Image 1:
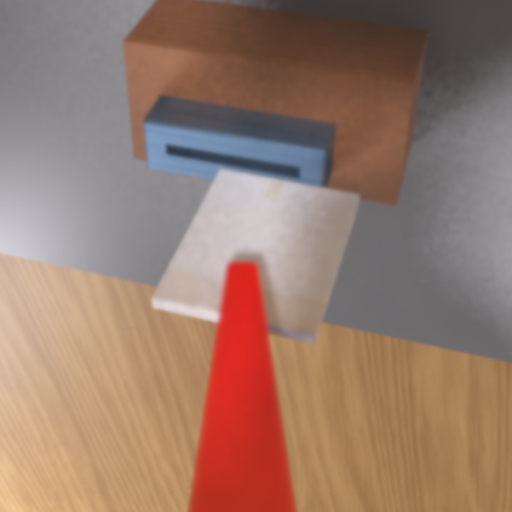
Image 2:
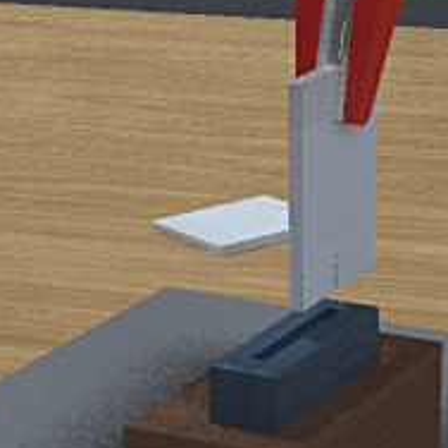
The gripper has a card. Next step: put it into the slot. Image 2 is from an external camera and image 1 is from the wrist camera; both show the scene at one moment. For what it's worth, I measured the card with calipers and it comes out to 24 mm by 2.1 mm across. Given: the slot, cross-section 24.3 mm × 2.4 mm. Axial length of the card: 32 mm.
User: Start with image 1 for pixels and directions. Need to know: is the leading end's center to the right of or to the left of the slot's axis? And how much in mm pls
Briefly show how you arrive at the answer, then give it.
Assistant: Leading end at (288, 185), slot at (231, 161)
Gap along the axis ≈ 3.5 mm
Pushed straight in, it lands at (293, 173)
Its miss has a component of 61.5 px to the right
Scale that way ≈ 5.81 px/mm
Offset = 61.5 / 5.81 = 10.6 mm
Final answer: 10.6 mm right
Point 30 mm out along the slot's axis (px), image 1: (172, 278)
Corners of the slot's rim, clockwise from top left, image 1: (165, 143), (300, 167), (299, 178), (166, 154)
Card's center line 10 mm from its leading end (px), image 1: (273, 223)
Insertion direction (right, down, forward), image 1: [0.28, -0.60, 0.75]
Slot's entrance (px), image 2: (297, 333)
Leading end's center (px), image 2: (333, 287)
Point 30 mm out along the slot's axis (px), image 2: (297, 120)
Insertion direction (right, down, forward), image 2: [0.00, 0.90, 0.44]
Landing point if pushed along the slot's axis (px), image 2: (333, 311)
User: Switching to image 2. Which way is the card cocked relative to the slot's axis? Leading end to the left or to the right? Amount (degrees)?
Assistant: 0°
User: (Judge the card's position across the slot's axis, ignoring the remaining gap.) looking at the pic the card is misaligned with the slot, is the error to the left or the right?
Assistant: to the right
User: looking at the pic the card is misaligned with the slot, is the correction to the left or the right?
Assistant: to the left
